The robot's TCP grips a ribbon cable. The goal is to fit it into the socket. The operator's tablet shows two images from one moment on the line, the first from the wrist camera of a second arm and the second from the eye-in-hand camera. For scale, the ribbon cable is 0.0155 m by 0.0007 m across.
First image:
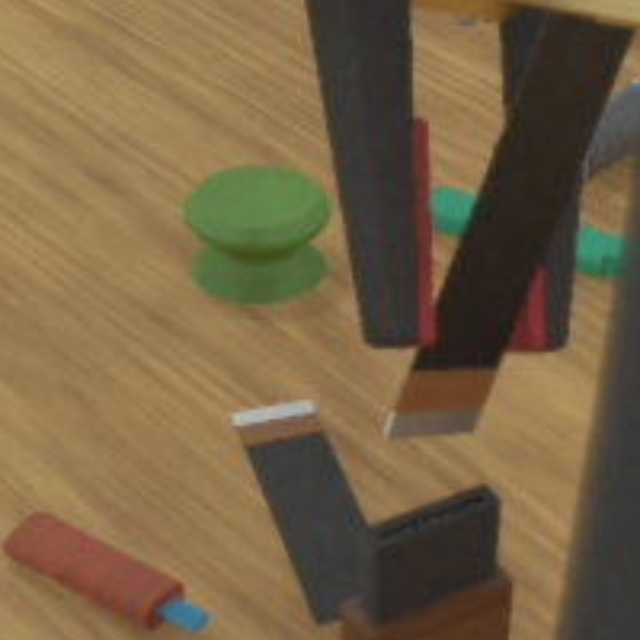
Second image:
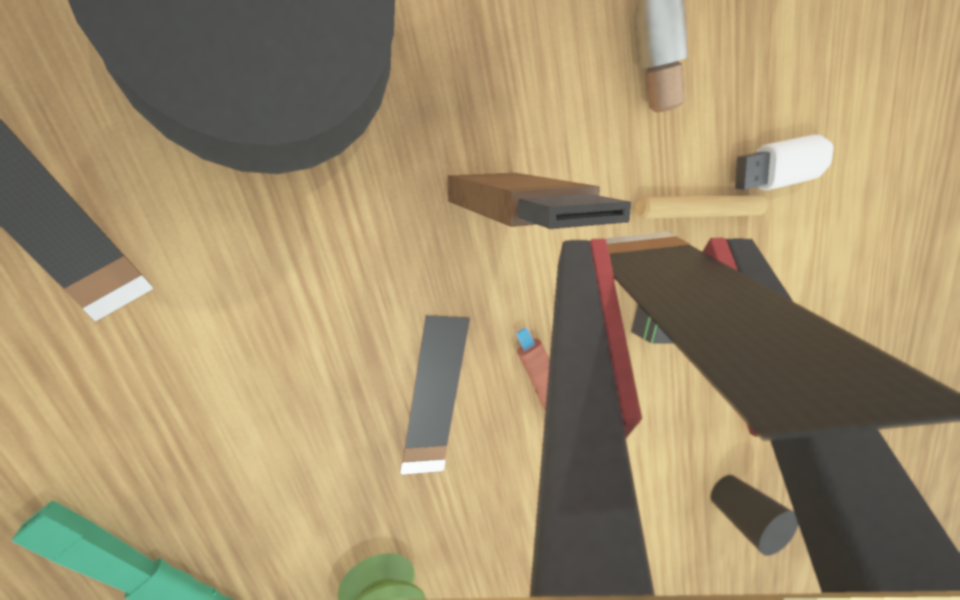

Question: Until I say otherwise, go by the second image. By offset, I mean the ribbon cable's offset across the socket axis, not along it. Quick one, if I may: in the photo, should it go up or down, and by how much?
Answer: Up, 2.4 mm
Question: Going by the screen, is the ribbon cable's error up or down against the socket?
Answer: The error is down on the screen.
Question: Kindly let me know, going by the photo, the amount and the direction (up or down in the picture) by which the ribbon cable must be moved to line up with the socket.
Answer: Up, 2.4 mm
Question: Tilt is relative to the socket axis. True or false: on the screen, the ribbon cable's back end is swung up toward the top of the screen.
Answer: False
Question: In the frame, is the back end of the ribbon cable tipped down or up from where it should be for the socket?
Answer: down
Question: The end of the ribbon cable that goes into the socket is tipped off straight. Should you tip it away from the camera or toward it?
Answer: toward
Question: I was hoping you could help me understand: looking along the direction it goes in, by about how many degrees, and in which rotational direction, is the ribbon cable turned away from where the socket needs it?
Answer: 6° counterclockwise
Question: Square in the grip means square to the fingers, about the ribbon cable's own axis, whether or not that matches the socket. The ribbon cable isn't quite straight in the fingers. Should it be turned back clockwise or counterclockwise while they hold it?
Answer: It should be turned back clockwise, 6 degrees.
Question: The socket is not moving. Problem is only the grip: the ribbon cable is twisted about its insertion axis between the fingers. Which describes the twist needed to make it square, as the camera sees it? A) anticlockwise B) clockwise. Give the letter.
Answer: B
